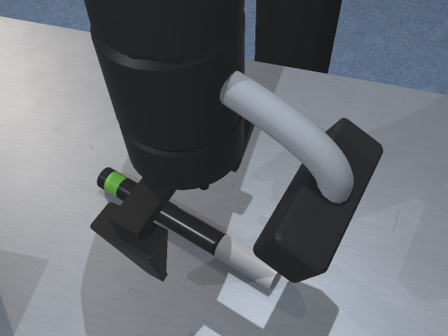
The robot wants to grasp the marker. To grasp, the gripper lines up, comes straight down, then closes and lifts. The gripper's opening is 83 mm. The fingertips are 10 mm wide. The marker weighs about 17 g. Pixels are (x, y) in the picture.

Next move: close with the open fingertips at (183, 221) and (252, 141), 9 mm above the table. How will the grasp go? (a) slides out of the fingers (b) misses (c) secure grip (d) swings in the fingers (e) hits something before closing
e
